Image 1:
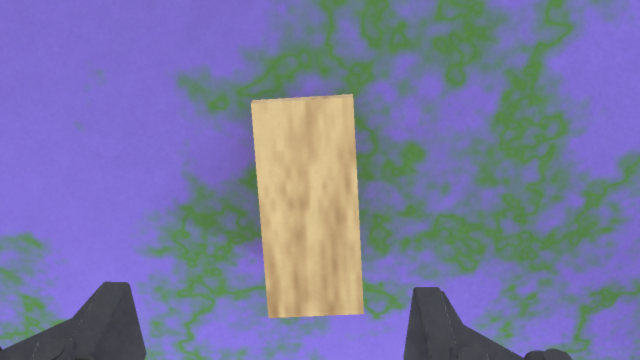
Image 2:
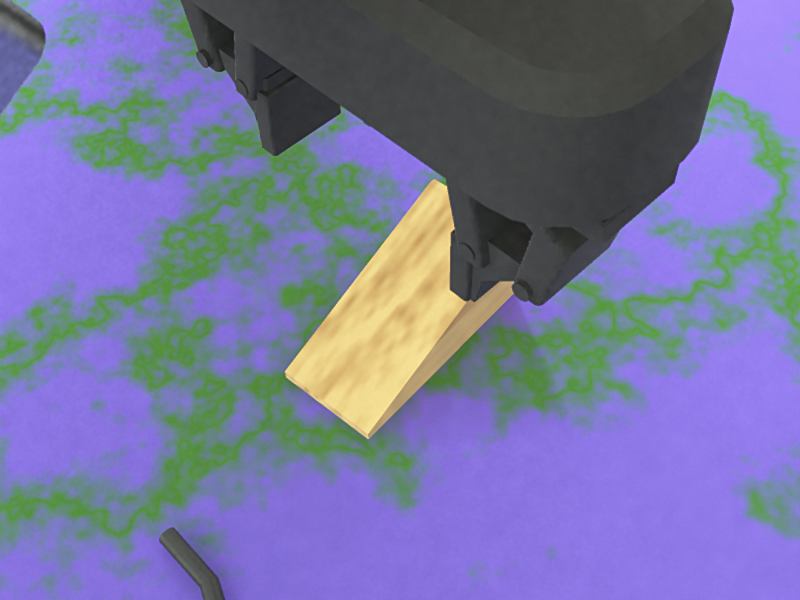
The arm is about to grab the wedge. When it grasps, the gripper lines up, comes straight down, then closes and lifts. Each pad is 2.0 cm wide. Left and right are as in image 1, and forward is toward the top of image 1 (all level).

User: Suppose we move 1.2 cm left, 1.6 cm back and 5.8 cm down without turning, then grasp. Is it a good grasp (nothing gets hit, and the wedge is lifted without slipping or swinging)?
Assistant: No.

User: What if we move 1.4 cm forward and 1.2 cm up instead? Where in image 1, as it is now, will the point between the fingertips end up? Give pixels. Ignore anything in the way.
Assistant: (264, 317)
